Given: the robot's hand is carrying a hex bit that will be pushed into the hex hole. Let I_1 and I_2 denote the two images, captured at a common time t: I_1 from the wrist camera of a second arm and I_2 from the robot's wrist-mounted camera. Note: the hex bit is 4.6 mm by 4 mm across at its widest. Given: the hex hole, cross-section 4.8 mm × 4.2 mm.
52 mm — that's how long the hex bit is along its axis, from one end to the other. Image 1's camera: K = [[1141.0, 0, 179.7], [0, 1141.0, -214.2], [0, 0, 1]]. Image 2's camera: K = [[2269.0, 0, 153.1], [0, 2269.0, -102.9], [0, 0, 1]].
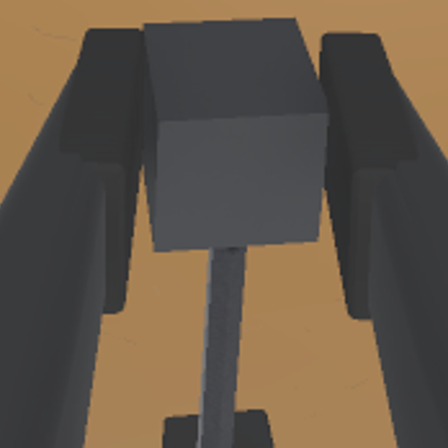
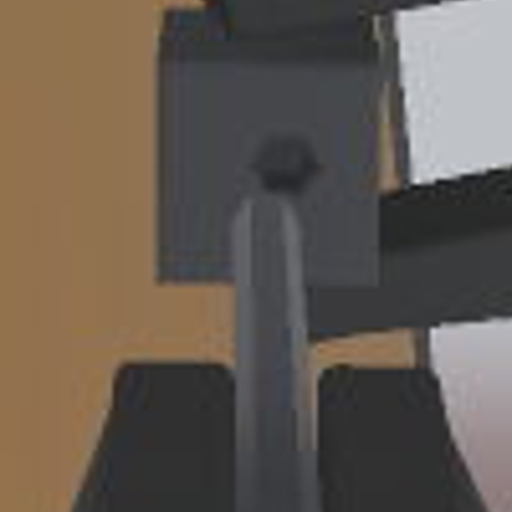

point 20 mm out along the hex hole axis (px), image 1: x=209, y=336
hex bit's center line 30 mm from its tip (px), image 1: x=215, y=425
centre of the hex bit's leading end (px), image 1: x=228, y=238
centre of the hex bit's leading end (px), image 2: x=265, y=219
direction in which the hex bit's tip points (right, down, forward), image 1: [0.03, -0.92, -0.38]
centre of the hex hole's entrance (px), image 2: x=284, y=167

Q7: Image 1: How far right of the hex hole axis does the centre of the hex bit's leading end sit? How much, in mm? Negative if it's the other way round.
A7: 1.4

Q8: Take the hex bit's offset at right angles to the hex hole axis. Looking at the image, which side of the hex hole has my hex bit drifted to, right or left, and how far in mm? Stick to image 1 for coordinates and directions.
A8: Right, 1.4 mm
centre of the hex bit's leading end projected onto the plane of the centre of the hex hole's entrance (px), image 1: x=231, y=192

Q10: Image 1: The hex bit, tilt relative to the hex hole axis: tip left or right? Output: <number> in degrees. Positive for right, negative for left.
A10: 0
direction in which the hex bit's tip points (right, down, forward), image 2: [0.04, -0.20, 0.98]
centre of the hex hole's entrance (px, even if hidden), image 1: x=217, y=202
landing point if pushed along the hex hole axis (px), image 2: x=264, y=189
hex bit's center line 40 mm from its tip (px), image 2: x=275, y=465

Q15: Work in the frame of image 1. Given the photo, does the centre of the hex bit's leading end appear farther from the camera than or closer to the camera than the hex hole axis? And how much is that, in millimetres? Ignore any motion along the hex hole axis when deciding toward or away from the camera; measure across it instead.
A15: farther, 1.8 mm

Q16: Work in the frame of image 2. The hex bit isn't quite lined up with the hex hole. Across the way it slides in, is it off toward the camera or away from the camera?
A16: away

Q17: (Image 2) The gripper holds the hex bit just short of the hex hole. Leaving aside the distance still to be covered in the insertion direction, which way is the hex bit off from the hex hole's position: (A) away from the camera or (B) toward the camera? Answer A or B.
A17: A
